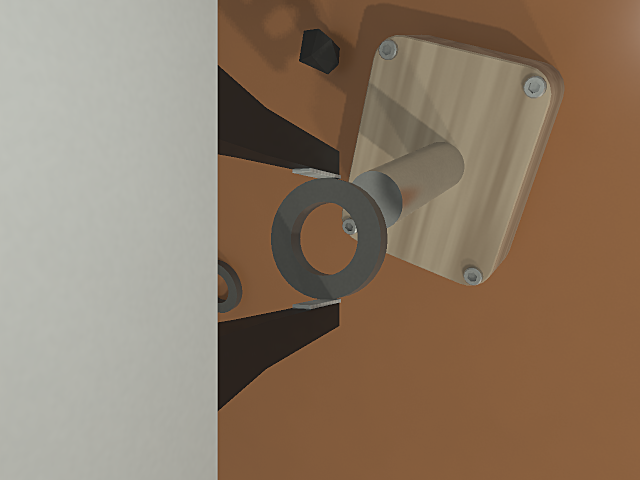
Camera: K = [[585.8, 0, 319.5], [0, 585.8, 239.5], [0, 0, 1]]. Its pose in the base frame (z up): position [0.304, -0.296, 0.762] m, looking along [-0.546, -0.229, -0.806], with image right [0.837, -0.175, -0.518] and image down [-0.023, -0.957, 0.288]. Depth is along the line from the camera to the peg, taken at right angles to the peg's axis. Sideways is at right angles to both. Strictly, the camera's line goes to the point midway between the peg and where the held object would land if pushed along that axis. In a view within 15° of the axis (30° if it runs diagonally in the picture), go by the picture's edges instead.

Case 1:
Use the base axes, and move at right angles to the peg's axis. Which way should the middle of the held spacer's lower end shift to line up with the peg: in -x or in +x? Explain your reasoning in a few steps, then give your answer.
Move down in the image ≈ -3.2 mm, along [0.38, -0.92, 0.00]
Move away from the camera ≈ -0.3 mm, along [-0.92, -0.38, 0.00]
x: -3.2 × 0.38 + -0.3 × -0.92 = -0.9 mm
Final answer: -x
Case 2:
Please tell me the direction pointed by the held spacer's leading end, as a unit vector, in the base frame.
[-0.12, -0.28, -0.95]
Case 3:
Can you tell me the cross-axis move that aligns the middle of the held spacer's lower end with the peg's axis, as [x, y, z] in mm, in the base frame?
[-1.0, 3.1, 0.0]
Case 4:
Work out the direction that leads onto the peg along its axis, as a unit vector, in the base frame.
[0.00, 0.00, -1.00]
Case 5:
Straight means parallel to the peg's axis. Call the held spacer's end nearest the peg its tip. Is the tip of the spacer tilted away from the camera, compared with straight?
Yes
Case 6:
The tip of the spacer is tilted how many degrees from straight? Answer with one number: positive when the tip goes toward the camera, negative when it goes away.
-13°
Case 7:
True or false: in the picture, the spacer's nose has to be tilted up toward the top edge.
True
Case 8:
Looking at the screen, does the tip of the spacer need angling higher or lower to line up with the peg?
Higher
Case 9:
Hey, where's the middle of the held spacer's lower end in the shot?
x=331, y=238
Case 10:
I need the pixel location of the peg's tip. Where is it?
x=374, y=200
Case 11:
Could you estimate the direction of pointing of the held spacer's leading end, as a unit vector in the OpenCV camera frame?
[0.44, 0.00, 0.90]
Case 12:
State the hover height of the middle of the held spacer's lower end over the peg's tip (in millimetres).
26.2 mm
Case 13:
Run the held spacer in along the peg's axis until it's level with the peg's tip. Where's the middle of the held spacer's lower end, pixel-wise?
x=379, y=211
